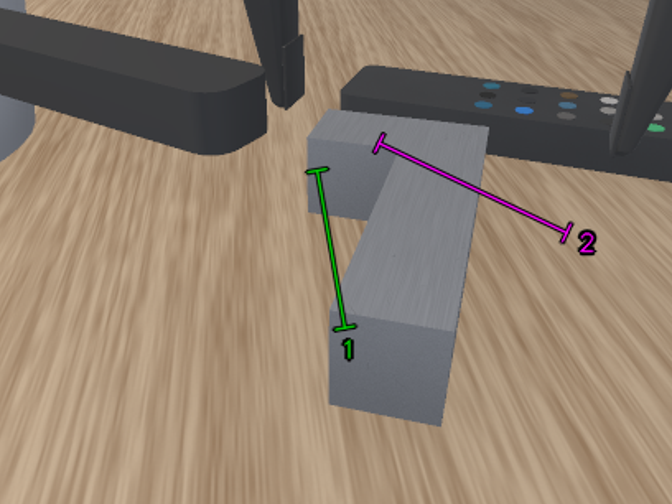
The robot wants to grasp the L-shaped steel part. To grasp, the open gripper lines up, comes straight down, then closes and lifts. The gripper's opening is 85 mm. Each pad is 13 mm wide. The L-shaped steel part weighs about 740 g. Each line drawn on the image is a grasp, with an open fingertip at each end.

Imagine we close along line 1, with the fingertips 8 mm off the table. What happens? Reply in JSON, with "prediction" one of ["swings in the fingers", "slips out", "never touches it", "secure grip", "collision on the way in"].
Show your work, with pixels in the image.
Open fingertips: (317, 170) and (344, 327)
Way in: a finger hits the L-shaped steel part at (322, 117).
Answer: {"prediction": "collision on the way in"}
